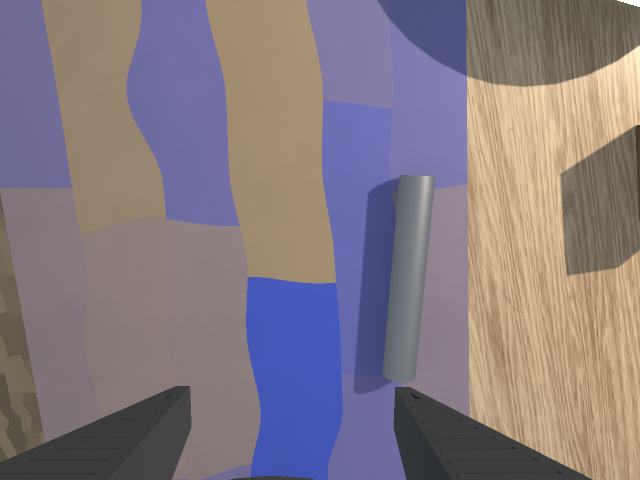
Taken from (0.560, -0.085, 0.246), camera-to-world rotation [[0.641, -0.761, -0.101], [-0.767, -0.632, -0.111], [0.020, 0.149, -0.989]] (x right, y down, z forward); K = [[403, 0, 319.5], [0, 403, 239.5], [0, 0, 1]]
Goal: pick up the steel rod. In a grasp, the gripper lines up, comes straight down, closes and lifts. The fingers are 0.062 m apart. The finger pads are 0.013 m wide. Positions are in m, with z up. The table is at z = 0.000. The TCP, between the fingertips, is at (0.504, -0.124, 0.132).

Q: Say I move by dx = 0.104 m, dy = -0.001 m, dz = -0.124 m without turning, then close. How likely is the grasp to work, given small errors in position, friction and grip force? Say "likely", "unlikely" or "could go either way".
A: unlikely

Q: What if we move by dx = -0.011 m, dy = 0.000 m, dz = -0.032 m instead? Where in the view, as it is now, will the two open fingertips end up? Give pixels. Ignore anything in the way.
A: (198, 380) and (359, 381)

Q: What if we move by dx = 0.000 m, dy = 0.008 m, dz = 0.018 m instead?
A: (144, 427) and (384, 427)

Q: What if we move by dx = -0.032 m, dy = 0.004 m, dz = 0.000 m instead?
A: (117, 473) and (316, 473)

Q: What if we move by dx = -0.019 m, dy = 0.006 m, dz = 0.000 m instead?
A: (138, 439) and (340, 439)
